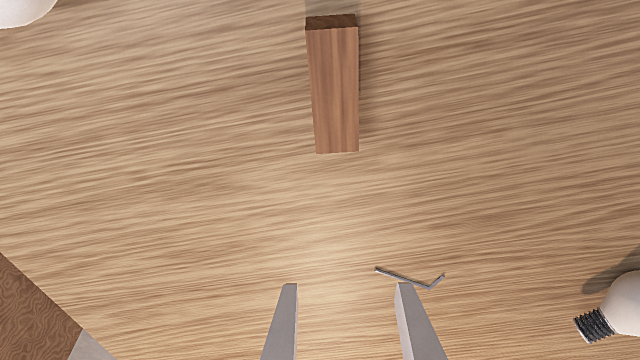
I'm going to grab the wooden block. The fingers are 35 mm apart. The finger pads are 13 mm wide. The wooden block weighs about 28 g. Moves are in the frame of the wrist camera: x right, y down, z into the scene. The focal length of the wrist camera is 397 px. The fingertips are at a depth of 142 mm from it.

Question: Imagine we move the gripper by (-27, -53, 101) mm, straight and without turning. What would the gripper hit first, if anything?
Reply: Nothing

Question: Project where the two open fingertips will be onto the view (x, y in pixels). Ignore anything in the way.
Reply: (263, 159) and (320, 158)
